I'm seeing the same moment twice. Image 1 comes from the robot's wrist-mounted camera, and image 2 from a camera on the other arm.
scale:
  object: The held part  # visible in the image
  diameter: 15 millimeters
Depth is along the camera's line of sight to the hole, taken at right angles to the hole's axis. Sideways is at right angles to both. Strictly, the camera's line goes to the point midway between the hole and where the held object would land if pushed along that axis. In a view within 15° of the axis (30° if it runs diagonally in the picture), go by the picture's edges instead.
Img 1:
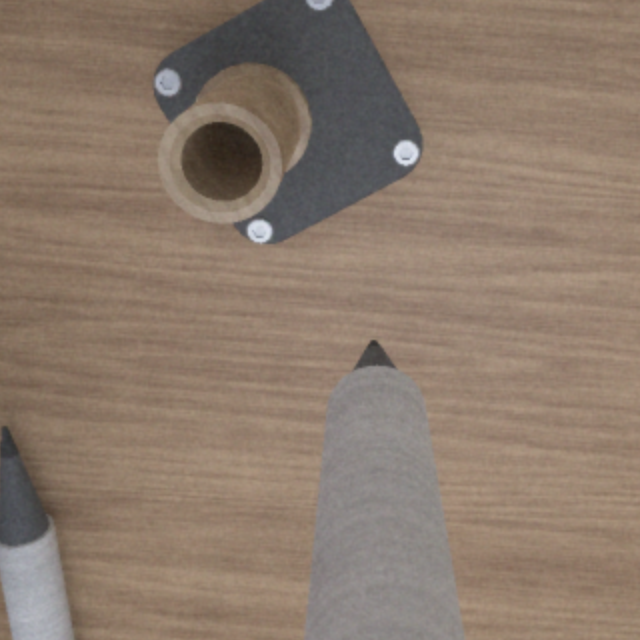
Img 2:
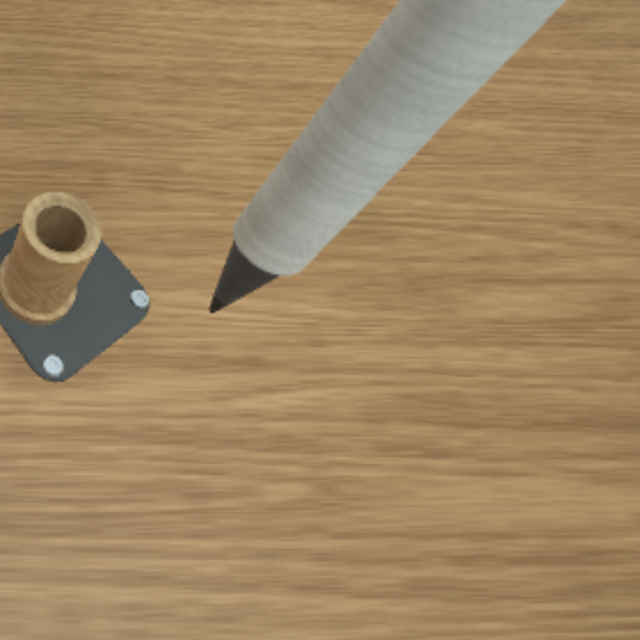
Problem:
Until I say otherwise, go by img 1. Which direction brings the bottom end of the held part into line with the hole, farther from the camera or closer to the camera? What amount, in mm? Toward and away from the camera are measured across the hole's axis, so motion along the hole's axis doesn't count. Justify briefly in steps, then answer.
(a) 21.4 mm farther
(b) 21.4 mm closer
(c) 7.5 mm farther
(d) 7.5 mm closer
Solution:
Img 1: leading end at (373, 343), hole at (220, 164)
Img 2: leading end at (211, 310), hole at (62, 225)
Let g be the gap along the axis, d the offset away from img 1's camera, and s the offset to the right in img 1
s ≈ 36.9 mm
In img 1 it looks 9.2 mm out along the axis: 0.29 g + 0.89 d - 0.36 s = 9.2
In img 2 it looks -2.7 mm out along the axis: 0.53 g - 0.82 d + 0.23 s = -2.7
Solving: g = 12.0 mm, d = 21.4 mm
Answer: b
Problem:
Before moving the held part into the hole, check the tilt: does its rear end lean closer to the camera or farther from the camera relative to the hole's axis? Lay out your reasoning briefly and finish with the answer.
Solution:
If it were straight, the held part would be seen about 25° from end-on
It's seen about 20° from end-on
Its rear end leans 25 - 20 = 5° closer to the camera, so its leading end points farther from the camera
Answer: closer
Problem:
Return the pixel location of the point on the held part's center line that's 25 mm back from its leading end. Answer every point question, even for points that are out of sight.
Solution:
(375, 397)
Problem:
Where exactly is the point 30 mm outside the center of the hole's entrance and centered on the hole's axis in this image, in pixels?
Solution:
(184, 209)
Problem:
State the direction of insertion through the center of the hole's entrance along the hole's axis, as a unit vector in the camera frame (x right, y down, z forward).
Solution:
[-0.01, -0.28, 0.96]
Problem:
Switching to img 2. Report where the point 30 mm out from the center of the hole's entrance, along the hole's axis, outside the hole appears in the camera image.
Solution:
(87, 168)
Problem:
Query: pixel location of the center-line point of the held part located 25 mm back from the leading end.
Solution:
(257, 257)
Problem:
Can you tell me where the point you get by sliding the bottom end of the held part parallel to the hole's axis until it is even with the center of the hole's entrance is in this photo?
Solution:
(193, 327)
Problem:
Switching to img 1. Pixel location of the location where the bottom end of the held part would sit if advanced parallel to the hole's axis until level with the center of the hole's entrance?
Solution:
(374, 317)
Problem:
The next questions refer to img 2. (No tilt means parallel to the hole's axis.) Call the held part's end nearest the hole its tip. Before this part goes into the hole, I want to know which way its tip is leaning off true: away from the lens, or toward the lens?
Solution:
Toward the lens
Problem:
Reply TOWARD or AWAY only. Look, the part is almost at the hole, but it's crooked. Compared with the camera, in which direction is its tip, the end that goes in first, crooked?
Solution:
TOWARD
